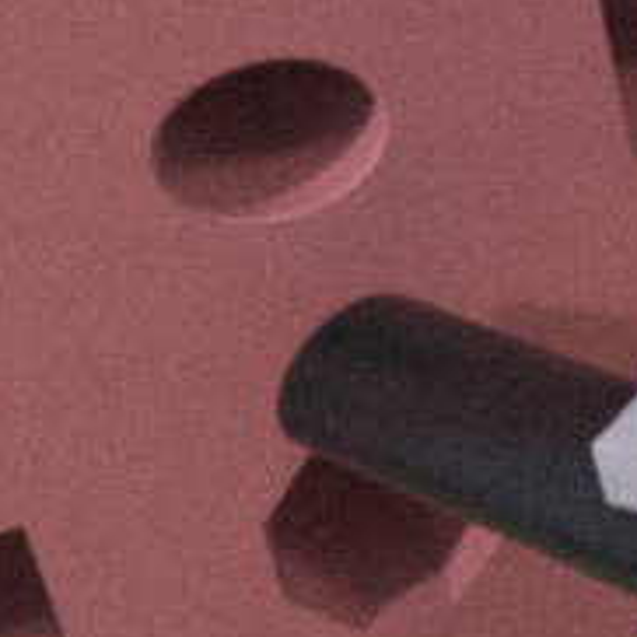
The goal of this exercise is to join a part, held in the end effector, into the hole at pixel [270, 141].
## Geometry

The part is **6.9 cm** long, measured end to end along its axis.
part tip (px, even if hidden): x=347, y=367
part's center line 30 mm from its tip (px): x=568, y=457
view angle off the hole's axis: 26°
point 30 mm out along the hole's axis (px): x=300, y=301
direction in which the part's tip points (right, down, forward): [-0.72, -0.16, 0.67]
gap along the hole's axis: 7.6 mm
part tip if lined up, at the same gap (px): x=277, y=178
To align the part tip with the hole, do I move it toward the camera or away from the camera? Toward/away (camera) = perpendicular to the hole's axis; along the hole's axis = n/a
toward
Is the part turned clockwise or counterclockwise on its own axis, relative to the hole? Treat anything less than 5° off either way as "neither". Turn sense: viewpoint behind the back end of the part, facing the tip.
neither
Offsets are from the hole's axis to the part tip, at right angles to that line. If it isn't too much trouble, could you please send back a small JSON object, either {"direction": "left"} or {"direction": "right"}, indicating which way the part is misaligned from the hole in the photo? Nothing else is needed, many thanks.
{"direction": "right"}
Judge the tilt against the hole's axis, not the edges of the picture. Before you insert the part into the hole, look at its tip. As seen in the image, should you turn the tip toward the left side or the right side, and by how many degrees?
The right side, 34 degrees
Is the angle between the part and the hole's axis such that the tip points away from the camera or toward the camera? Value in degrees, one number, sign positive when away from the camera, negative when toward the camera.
4
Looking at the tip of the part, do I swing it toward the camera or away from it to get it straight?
Toward
